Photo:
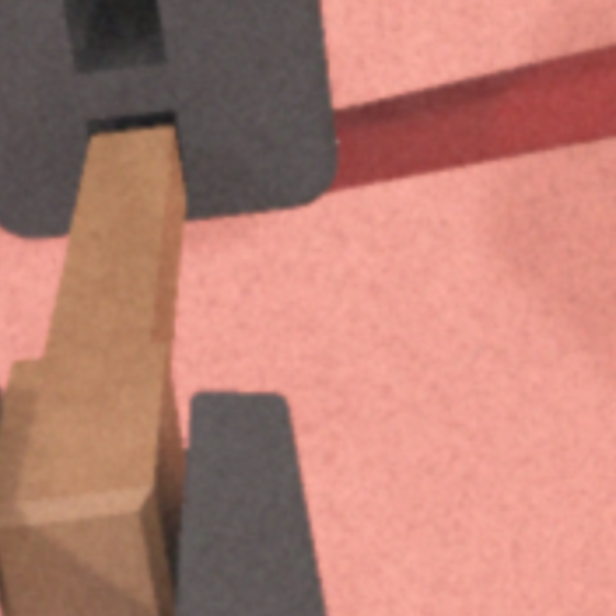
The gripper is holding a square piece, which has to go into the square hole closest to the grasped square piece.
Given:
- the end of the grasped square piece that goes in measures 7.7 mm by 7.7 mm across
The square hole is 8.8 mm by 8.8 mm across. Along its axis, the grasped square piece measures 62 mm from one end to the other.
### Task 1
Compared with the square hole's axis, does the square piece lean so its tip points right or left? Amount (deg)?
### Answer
0 degrees

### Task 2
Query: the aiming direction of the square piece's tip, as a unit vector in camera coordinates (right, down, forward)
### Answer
[-0.06, -0.39, 0.92]

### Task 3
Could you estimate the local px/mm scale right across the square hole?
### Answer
10.4

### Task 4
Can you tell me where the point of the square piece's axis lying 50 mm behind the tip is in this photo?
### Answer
[94, 466]

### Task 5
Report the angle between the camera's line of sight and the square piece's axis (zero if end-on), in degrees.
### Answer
24 degrees

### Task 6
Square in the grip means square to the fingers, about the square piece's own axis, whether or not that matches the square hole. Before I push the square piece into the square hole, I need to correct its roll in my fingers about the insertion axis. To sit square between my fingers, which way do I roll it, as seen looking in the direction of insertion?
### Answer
Clockwise

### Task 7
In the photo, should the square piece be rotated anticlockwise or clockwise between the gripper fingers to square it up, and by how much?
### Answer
It should be rotated 11° clockwise between the fingers.

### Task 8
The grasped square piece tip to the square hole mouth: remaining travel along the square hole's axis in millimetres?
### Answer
4.9 mm

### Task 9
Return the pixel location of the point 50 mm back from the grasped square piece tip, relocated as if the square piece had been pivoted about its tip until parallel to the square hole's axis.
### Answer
[91, 465]

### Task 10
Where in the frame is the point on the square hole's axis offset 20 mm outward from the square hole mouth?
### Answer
[122, 248]

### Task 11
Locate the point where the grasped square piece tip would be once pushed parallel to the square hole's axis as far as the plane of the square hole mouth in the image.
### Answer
[142, 146]

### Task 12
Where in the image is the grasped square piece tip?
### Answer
[139, 167]

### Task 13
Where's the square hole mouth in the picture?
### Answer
[137, 156]
